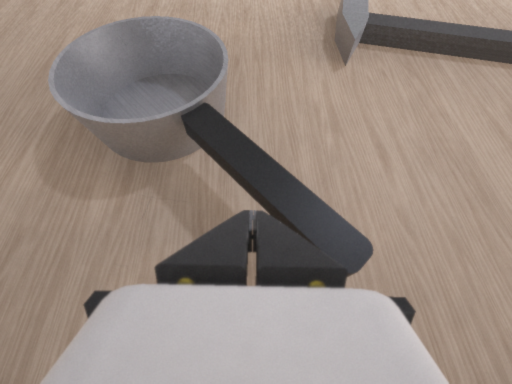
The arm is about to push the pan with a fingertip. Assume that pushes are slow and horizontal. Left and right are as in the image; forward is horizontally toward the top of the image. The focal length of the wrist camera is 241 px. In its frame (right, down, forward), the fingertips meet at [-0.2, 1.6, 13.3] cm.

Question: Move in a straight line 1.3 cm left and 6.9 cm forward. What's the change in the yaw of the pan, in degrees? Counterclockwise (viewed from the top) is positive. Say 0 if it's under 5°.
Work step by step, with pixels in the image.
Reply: The push goes from [252, 220] to [234, 127].
In the image, it goes mostly up.
The center of mass is at [163, 102]. Projected to the push's height, it's at [155, 81].
The push's line passes right of the center of mass.
Pushing up, right of the center of mass, turns it counterclockwise.
Answer: 19

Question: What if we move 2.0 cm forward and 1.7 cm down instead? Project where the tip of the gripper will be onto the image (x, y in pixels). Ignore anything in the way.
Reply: [252, 202]

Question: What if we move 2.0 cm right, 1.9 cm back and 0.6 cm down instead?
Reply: [289, 258]
